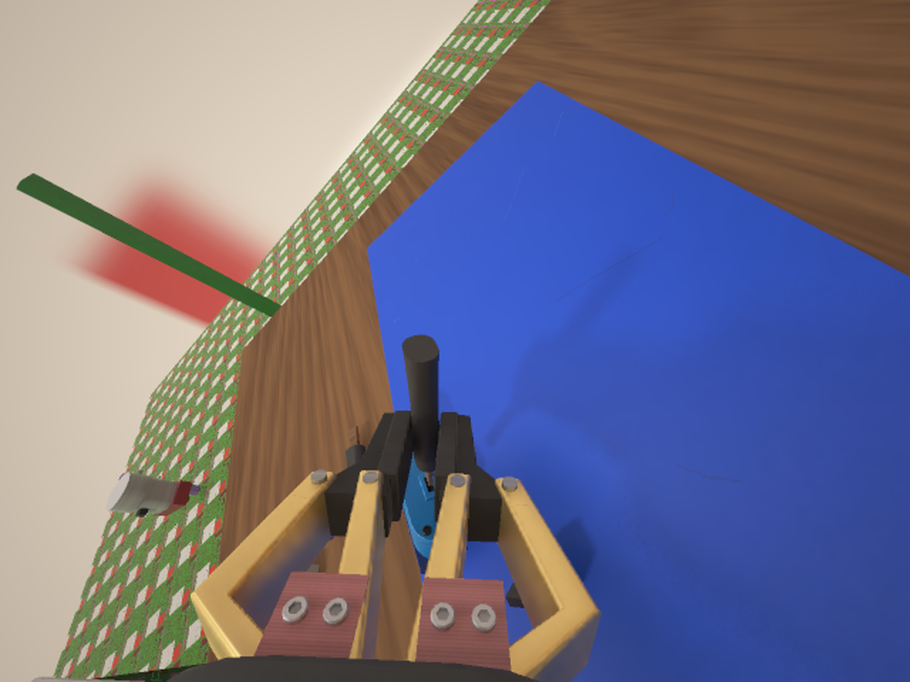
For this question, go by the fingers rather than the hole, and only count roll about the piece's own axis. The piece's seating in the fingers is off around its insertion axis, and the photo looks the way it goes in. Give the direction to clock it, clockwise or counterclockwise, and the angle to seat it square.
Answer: clockwise, 23°
